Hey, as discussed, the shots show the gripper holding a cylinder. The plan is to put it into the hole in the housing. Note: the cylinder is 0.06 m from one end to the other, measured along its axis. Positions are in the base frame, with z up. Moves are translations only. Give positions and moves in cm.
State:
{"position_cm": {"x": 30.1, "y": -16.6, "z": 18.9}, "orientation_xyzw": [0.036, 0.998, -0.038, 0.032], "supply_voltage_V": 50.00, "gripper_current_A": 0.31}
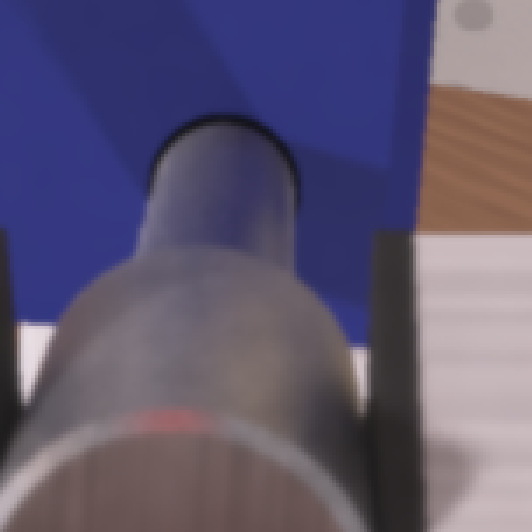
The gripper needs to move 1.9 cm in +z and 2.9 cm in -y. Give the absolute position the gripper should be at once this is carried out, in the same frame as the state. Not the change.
{"x": 30.1, "y": -19.5, "z": 20.8}
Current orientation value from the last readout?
[0.036, 0.998, -0.038, 0.032]
